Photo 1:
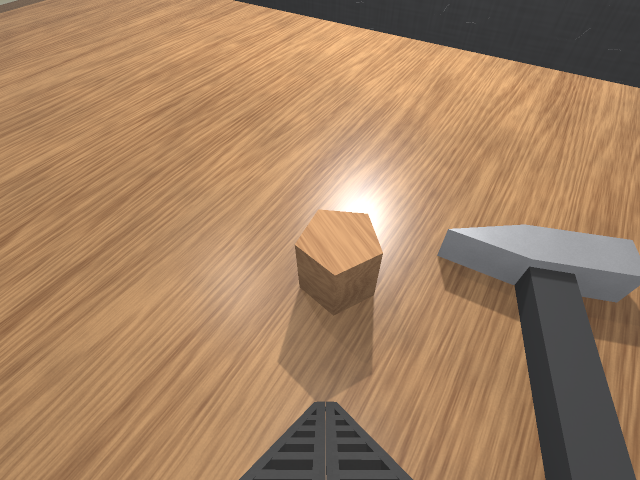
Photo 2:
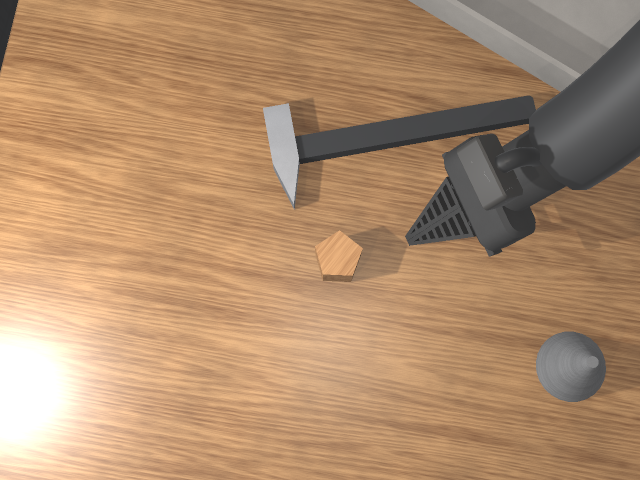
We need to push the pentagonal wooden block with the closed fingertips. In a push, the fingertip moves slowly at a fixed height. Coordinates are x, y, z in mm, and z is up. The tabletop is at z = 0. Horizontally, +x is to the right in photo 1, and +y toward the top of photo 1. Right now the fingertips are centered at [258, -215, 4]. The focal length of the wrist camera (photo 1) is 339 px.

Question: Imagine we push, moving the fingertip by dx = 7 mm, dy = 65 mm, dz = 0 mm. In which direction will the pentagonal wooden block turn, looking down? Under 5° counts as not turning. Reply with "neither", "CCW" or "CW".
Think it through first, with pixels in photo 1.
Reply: The push goes from [325, 406] to [337, 279].
In photo 1, it goes mostly up.
The center of mass is at [338, 261]. Projected to the push's height, it's at [337, 276].
The push's line passes through the center of mass.
Pushing up, through the center of mass, slides it with almost no turn.
Answer: neither

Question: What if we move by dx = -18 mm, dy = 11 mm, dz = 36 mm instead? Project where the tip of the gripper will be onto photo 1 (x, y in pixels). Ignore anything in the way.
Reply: [277, 349]

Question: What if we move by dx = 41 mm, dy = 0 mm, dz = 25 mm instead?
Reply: [435, 388]

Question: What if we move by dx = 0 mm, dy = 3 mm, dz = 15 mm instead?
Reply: [325, 387]
